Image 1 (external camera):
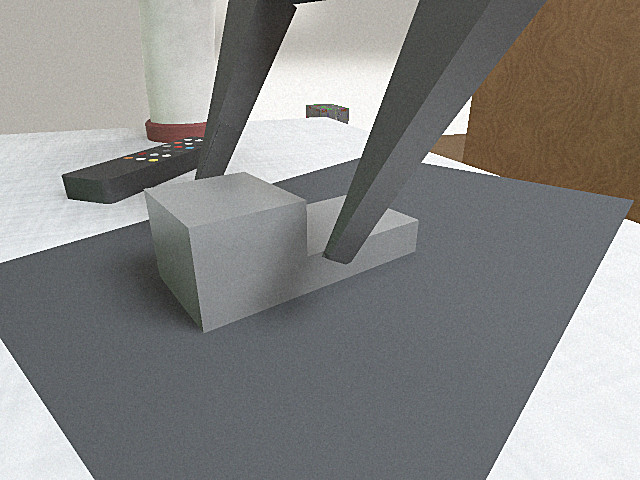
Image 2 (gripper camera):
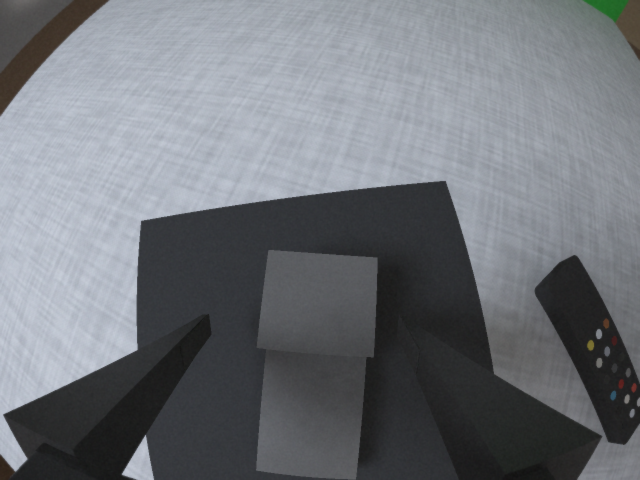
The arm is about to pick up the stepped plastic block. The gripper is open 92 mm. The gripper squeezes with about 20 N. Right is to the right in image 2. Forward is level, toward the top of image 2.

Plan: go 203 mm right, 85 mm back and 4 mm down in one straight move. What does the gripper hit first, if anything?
The stepped plastic block
